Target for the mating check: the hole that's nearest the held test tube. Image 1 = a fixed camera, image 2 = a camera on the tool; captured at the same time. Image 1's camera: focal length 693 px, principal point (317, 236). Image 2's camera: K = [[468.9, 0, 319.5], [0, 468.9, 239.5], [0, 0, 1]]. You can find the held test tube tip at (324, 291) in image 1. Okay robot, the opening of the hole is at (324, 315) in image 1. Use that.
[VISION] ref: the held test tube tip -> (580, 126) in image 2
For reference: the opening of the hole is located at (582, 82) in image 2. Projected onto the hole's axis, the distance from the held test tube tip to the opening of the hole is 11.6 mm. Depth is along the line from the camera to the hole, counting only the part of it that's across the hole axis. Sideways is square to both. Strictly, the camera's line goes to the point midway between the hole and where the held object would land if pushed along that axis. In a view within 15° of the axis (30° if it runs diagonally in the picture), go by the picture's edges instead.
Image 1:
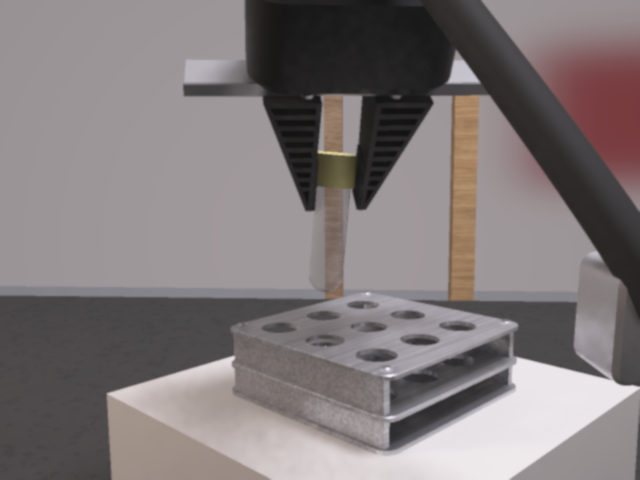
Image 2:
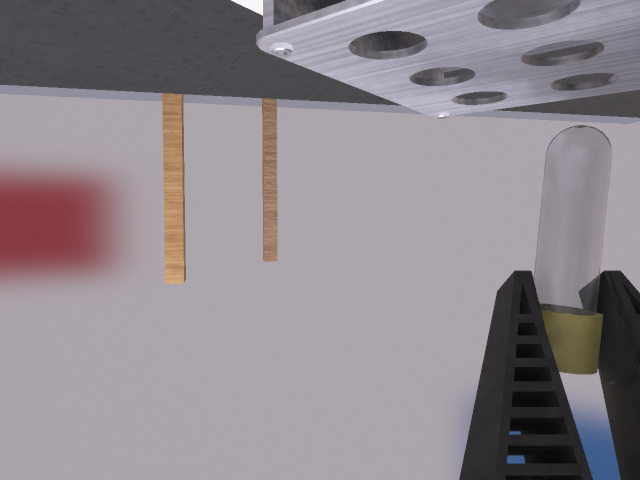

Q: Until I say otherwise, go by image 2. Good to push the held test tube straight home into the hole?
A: No. Swing the held test tube's back end 4 degrees right and 4 degrees away from the camera, pivoting on its tip. Then push it straight in.
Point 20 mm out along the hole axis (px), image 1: (323, 273)
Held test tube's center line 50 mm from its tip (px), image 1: (333, 184)
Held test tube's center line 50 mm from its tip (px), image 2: (562, 312)
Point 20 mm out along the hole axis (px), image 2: (580, 158)
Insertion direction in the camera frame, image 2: [0.00, -1.00, -0.05]
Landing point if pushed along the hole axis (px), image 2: (582, 82)
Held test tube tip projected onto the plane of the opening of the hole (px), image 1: (324, 315)
